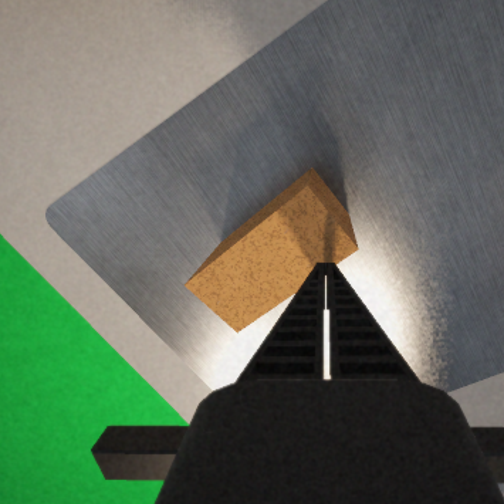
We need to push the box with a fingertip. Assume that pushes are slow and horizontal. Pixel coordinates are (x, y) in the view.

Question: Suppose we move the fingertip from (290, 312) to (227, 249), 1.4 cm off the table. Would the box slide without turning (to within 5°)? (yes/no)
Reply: no
